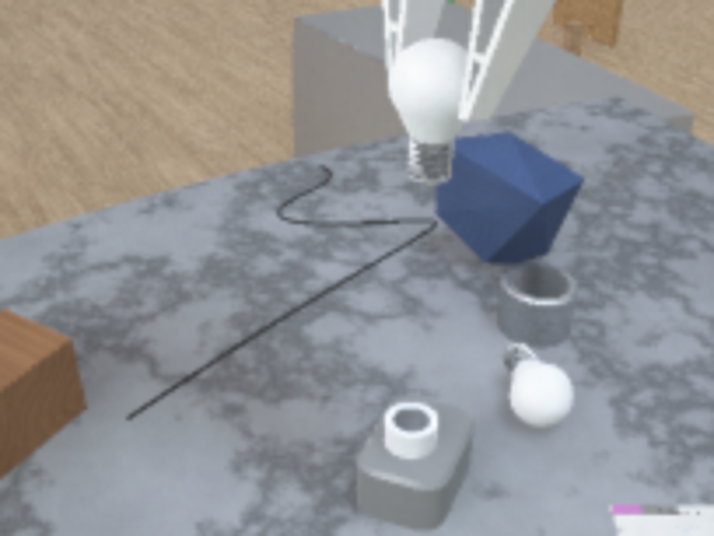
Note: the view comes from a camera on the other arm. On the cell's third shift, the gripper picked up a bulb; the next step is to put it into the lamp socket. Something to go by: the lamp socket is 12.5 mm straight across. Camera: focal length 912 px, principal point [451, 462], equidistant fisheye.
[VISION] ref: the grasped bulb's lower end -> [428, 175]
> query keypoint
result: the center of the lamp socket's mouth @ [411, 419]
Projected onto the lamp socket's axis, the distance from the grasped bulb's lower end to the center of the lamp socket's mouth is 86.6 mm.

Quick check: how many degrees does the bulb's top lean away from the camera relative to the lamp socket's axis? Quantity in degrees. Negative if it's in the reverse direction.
0
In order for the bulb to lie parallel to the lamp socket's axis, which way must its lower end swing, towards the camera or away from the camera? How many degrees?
0°
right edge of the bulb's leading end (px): [450, 176]
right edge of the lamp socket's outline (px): [430, 420]
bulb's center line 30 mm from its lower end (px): [436, 70]
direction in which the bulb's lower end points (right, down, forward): [-0.08, 0.73, 0.68]
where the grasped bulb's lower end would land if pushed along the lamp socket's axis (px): [411, 419]
